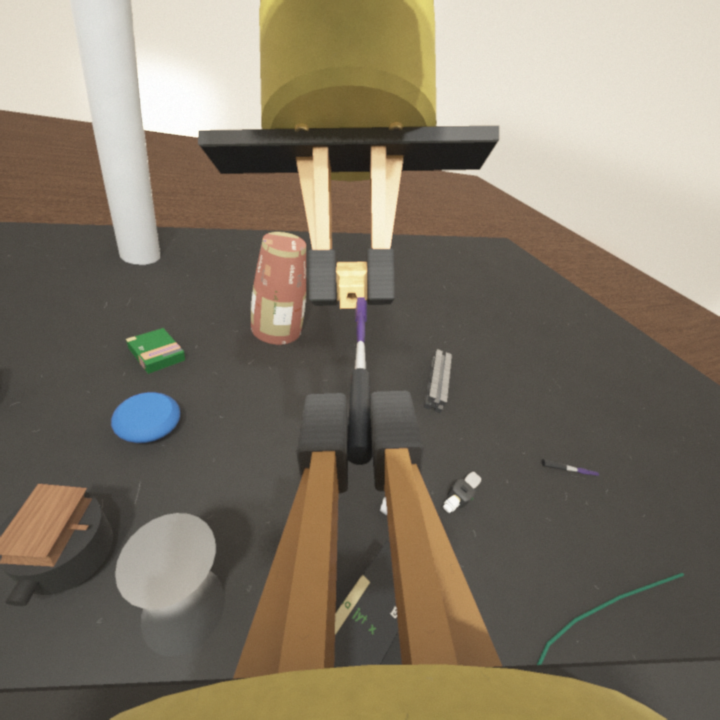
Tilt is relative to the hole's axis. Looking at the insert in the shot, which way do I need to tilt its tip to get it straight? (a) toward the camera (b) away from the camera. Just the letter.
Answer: b
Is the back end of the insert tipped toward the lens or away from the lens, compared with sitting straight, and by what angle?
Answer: Away from the lens, 11°
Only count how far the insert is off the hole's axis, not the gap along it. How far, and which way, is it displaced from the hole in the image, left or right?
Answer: 3 mm right
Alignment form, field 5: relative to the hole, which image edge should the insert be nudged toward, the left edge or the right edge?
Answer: Left edge
